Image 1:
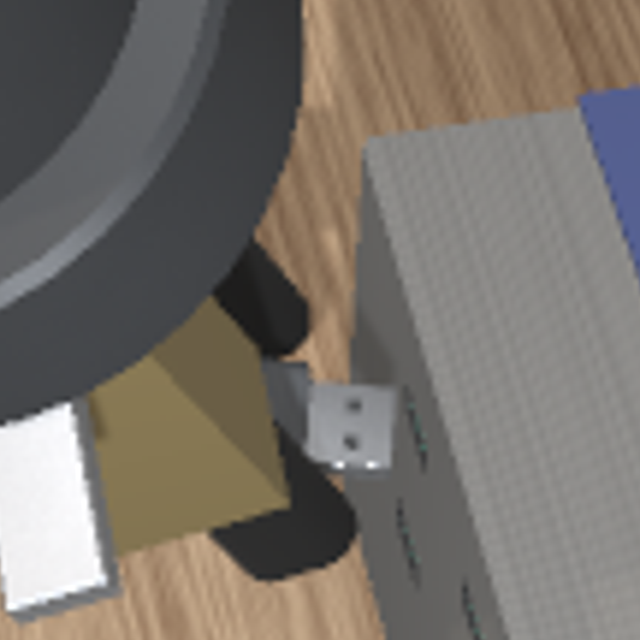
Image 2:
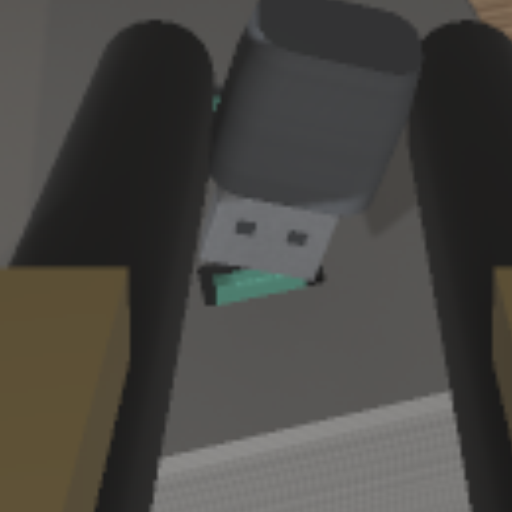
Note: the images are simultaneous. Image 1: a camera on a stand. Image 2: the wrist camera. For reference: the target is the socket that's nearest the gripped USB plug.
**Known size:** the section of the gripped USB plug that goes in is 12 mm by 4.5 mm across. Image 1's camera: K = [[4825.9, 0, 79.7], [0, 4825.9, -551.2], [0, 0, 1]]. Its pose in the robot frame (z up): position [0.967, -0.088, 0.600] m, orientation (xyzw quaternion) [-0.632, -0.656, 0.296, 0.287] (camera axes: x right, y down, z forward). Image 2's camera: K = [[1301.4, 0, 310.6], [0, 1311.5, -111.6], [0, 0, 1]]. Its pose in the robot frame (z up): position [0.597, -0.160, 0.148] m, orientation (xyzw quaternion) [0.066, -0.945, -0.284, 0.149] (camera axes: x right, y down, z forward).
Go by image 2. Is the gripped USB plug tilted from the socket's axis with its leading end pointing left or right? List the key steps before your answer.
Leading end at (257, 254)
20 mm back along its center line: (310, 110)
If it were straight, that would be at (252, 113)
The difference has a component of 59.0 px right
At about 10.6 px/mm, that's 59.0 / 10.6 = 5.6 mm
Its back end leans asin(5.6 / 20) = 16° that way, so its leading end points left
Answer: left
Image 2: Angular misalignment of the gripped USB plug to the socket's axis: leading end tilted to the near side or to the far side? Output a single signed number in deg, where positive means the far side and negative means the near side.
-2
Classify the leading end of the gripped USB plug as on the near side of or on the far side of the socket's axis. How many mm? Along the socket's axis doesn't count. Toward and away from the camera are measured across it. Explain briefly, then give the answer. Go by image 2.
Image 2: leading end at (257, 254), socket at (261, 274)
Image 1: leading end at (393, 434), socket at (416, 429)
Let g be the gap along the axis, d the offset away from image 2's camera, and s the offset to the right in image 2
s ≈ -0.3 mm
In image 2 it looks 1.9 mm out along the axis: 0.62 g + 0.78 d = 1.9
In image 1 it looks 3.2 mm out along the axis: 0.98 g + 0.16 d + 0.08 s = 3.2
Solving: g = 3.3 mm, d = -0.2 mm
Answer: near side, 0.2 mm
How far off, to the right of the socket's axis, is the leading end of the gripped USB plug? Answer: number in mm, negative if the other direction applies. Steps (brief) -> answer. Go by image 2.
Leading end at (257, 254), socket at (261, 274)
Gap along the axis ≈ 3.3 mm
Pushed straight in, it lands at (258, 275)
Its miss has a component of 3.1 px left
Scale that way ≈ 9.61 px/mm
Offset = 3.1 / 9.61 = 0.3 mm
Answer: -0.3
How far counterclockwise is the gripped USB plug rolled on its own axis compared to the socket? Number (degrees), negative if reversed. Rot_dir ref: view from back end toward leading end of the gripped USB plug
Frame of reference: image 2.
-14
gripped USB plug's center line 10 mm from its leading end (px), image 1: (320, 428)
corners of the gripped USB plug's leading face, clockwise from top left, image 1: (396, 387), (391, 469), (389, 482), (395, 400)
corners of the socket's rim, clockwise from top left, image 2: (196, 266), (314, 242), (326, 282), (205, 307)
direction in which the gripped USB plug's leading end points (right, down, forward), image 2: [-0.27, 0.82, 0.50]
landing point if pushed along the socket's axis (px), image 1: (416, 431)
